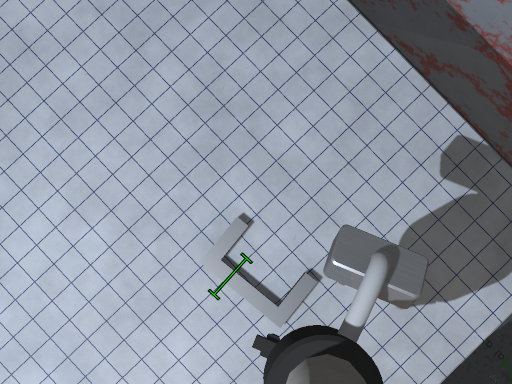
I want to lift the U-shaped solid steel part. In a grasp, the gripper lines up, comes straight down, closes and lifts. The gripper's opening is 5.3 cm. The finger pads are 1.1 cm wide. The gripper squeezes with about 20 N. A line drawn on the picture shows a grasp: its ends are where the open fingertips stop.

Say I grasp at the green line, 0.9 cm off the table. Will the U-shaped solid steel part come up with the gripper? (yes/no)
yes

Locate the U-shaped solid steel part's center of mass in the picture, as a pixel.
(253, 278)
